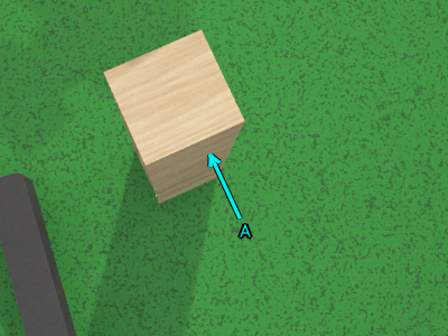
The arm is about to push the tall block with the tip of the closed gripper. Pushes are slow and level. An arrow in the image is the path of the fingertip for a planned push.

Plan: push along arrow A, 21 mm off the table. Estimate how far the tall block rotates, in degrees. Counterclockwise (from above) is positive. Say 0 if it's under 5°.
29
